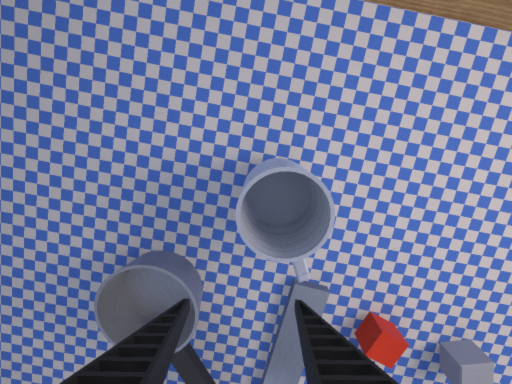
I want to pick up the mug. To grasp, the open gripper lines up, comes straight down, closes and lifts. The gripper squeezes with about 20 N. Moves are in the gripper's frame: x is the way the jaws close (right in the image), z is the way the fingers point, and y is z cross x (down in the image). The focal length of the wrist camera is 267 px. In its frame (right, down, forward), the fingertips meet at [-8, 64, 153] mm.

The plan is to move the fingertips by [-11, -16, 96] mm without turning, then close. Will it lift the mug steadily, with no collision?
Yes.

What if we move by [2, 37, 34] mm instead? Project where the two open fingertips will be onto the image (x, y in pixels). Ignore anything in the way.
[207, 320] and [289, 321]

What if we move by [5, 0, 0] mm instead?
[198, 303] and [303, 305]

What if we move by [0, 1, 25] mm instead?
[199, 282] and [289, 283]

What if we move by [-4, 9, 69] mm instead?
[206, 262] and [278, 263]

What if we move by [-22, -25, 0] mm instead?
[148, 262] and [256, 263]

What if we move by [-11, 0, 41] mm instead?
[189, 269] and [272, 270]

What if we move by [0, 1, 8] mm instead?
[193, 297] and [292, 298]

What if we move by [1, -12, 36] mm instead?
[203, 256] and [289, 257]
